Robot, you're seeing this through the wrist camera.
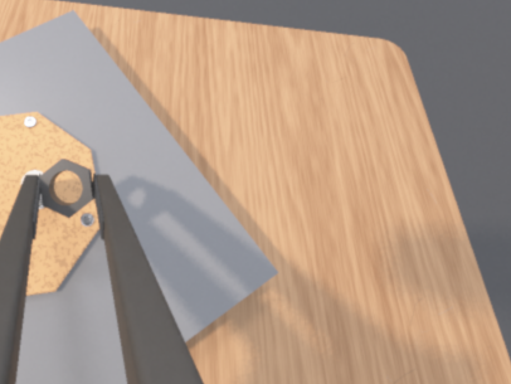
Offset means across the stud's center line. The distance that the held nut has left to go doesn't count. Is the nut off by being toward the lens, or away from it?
Toward the lens, 7.0 mm.

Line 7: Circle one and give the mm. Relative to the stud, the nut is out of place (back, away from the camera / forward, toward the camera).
Forward, toward the camera, 7.0 mm

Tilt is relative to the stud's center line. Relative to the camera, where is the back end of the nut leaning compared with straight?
Toward the camera

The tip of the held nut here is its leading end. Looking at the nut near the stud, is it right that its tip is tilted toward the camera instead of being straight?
No

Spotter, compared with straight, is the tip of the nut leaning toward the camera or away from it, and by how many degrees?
Away from the camera, 18°

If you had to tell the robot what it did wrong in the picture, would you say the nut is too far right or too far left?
I'd say it's too far right.

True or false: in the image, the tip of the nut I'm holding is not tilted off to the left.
True
